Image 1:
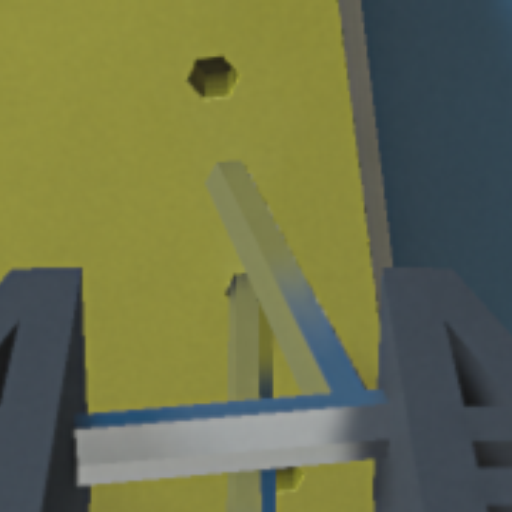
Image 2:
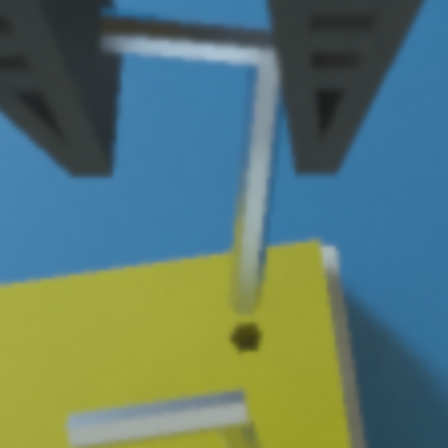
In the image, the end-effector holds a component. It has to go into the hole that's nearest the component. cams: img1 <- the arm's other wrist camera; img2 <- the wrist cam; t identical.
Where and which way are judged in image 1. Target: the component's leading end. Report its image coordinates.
(228, 180)

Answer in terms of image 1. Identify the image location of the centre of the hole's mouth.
(213, 78)

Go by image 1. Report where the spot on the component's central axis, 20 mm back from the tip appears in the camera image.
(276, 274)

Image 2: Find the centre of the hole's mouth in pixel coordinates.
(247, 337)

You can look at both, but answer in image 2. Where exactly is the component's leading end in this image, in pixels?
(244, 304)

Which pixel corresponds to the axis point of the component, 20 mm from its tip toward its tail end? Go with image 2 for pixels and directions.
(254, 199)

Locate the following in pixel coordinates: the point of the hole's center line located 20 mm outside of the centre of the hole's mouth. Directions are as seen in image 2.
(227, 278)

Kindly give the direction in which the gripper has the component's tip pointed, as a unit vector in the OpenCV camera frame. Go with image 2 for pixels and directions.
[-0.15, 0.50, 0.85]

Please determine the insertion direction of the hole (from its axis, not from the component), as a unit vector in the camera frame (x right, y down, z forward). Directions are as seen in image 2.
[0.01, 0.30, 0.95]

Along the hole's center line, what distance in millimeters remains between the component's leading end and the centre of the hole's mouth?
14.5 mm

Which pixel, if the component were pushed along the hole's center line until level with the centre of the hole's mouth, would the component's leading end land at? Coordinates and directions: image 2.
(257, 345)

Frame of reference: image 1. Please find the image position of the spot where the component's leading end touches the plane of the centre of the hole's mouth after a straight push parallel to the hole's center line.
(229, 90)

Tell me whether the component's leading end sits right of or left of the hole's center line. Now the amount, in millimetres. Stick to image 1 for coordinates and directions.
1.4 mm right

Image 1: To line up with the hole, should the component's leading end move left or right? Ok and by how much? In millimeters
1.4 mm left

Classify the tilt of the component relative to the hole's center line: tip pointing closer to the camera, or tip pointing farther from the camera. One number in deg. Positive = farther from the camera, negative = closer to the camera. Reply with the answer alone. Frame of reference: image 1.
13

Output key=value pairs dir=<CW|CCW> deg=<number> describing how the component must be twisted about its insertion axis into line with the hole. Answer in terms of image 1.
dir=CCW deg=8

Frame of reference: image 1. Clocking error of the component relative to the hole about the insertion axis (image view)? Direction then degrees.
CW 8 deg

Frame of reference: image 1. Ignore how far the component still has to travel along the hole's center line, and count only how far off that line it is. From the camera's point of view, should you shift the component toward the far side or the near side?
The near side

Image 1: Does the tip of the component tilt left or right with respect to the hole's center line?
Left

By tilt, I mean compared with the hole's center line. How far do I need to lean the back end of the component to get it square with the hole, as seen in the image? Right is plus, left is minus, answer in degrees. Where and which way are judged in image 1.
-9°

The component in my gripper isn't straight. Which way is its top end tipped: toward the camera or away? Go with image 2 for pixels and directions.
Away from the camera.

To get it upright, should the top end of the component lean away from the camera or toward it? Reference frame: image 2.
toward
